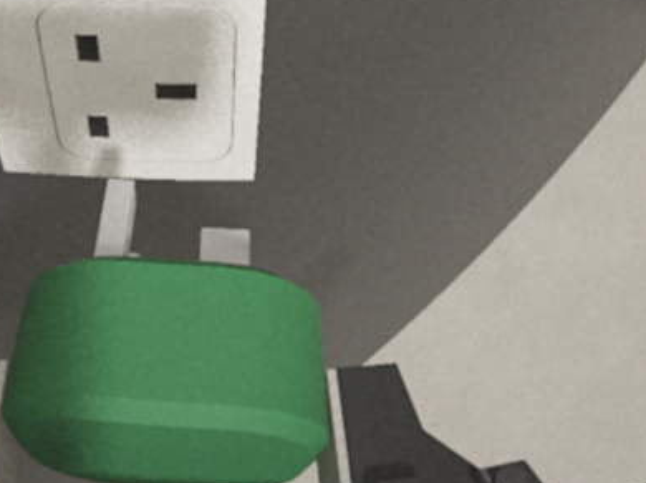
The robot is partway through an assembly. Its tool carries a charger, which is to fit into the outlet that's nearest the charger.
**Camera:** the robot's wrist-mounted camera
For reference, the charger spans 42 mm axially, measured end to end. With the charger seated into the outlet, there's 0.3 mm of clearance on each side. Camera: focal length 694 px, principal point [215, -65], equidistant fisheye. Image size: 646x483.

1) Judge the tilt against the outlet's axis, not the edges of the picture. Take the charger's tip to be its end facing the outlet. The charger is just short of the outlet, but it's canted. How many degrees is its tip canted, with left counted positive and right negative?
-2°
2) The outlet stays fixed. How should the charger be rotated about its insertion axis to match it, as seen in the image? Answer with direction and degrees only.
counterclockwise 2 degrees
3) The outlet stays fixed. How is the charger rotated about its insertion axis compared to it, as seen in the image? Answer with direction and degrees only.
clockwise 2 degrees
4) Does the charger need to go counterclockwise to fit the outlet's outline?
Yes
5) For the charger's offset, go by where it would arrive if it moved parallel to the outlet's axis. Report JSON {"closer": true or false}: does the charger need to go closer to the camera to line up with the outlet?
{"closer": true}
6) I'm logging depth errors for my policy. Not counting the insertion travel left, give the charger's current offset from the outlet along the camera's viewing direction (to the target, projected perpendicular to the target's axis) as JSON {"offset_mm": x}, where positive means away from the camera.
{"offset_mm": 2.3}
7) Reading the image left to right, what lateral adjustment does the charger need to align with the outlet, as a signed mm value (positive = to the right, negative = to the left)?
-10.1 mm
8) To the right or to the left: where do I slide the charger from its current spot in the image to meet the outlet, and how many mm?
To the left, 10.1 mm
